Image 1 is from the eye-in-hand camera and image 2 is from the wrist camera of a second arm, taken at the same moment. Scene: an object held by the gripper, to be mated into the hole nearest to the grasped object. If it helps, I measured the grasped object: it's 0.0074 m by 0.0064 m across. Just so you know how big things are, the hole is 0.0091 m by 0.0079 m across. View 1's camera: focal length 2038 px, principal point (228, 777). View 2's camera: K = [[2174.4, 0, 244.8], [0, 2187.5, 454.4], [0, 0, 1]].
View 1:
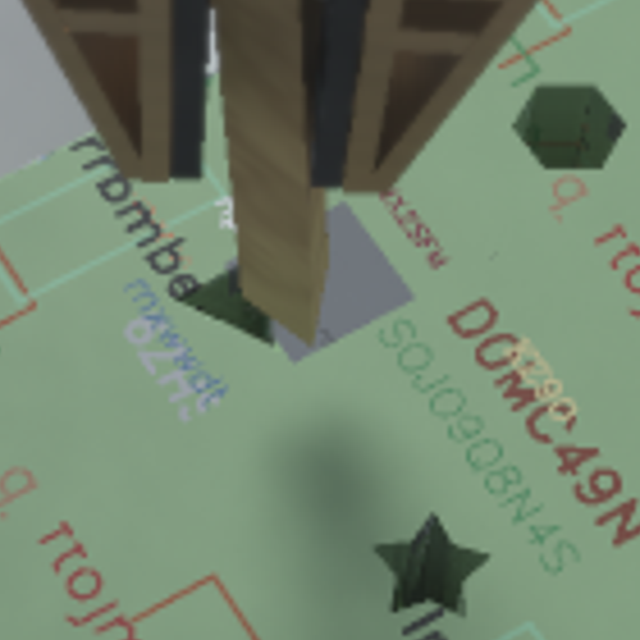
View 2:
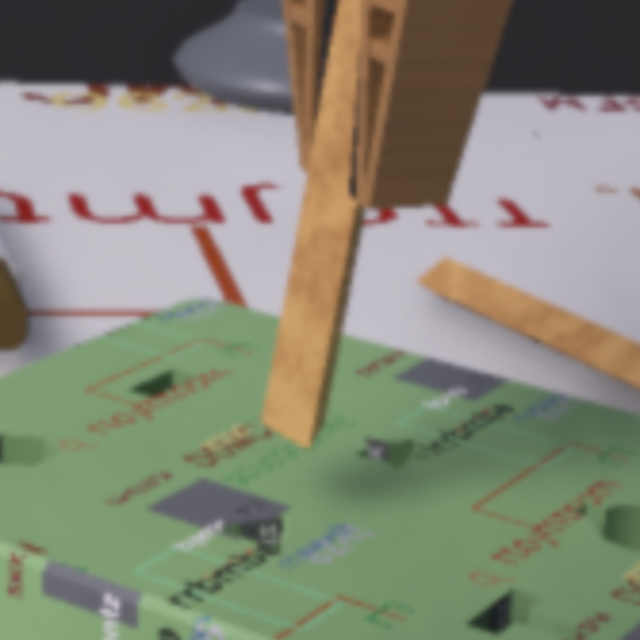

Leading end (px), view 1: (294, 305)
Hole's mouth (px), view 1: (241, 298)
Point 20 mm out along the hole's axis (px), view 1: (244, 153)
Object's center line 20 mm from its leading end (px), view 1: (287, 172)
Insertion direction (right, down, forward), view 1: [-0.01, 0.33, 0.94]
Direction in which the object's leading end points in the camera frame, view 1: [0.06, 0.24, 0.97]
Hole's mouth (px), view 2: (258, 529)
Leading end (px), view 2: (297, 434)
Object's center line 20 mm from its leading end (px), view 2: (330, 264)
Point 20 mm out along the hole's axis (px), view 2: (270, 357)
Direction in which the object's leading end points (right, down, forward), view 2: [-0.17, 0.90, 0.40]
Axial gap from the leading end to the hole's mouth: 8.8 mm
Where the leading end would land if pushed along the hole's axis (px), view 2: (292, 507)
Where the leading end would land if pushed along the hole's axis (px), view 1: (290, 362)
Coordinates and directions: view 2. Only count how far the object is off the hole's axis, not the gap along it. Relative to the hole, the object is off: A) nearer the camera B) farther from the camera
B
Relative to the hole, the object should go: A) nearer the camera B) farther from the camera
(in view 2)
A
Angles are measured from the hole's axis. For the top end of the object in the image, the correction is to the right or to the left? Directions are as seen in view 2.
left
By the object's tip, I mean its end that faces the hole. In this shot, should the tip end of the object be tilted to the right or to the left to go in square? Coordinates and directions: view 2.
It should be tilted to the right.
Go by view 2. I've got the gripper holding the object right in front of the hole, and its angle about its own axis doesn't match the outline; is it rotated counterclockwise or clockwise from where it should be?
It's rotated 11.8° clockwise from where it should be.
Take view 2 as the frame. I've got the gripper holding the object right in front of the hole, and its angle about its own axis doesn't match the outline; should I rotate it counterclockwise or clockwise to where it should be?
Rotate it 11.8° counterclockwise.
